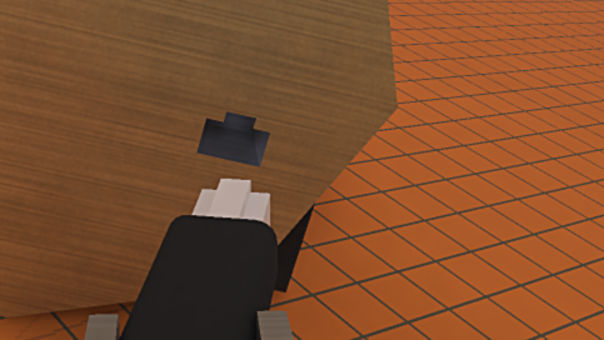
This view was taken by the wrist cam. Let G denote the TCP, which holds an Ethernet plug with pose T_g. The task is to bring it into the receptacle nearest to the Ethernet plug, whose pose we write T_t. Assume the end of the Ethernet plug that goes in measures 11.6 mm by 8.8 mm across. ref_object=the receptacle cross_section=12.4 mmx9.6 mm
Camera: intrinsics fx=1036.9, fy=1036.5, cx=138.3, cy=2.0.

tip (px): (236, 208)
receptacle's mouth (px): (233, 142)
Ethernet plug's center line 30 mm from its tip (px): (206, 300)
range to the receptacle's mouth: 19.7 cm
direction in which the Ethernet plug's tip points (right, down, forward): [0.23, -0.26, 0.94]
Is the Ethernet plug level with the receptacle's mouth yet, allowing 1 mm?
no
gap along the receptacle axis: 19 mm
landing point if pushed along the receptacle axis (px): (228, 159)
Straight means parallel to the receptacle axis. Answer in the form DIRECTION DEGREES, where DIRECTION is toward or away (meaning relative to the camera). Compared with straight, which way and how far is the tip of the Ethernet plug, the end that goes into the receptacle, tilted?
away 4
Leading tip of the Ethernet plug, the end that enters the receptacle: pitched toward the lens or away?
Away
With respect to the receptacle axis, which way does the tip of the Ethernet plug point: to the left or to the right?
right
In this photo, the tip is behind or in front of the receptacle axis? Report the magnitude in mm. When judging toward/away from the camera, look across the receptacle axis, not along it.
behind, 3 mm
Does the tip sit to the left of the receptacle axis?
yes
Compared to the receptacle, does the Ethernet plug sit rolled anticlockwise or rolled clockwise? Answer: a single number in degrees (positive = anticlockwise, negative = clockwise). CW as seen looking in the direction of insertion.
+16
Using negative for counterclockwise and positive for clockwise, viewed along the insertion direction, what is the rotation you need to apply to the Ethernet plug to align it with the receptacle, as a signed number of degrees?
+16°
